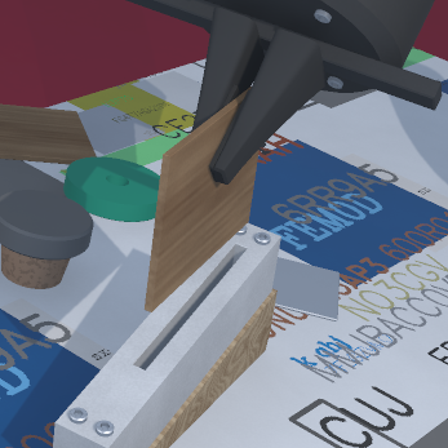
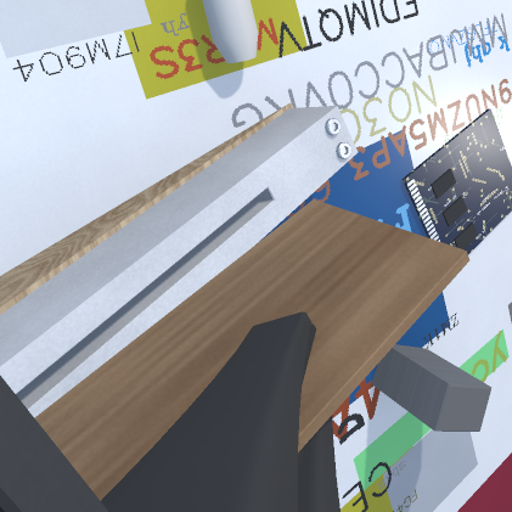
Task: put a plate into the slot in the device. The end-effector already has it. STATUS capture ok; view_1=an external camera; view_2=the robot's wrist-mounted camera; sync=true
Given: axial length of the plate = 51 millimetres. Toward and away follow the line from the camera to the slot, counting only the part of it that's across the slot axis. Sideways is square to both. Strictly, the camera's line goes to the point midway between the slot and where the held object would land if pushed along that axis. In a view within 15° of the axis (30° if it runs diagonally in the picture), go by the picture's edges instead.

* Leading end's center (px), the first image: (199,264)
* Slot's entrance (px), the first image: (192,303)
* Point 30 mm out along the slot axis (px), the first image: (203,226)
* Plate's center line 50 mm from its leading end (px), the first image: (218,116)
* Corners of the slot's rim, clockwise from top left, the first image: (235,243), (247,247), (145,369), (133,364)
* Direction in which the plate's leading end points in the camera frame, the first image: [-0.08, 0.92, 0.38]
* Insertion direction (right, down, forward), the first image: [-0.06, 0.85, 0.52]
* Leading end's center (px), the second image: (195,297)
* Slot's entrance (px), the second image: (162,284)
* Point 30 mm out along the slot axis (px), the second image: (238,306)
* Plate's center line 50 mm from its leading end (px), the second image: (338,396)
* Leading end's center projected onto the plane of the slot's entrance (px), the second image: (160,286)
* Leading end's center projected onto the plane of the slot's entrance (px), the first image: (193,301)
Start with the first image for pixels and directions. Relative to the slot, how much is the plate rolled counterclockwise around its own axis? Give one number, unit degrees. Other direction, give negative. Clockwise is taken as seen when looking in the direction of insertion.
0
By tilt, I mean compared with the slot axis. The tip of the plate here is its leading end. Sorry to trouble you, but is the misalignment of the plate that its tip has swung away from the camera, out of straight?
No
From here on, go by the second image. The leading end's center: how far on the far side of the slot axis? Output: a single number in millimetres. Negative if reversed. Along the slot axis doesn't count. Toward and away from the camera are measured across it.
-0.3
